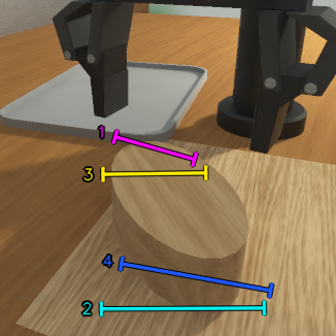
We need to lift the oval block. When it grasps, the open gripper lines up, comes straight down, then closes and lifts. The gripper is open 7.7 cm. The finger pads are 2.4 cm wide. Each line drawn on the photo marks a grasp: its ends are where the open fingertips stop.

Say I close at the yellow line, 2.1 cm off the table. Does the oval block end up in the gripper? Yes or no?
Yes
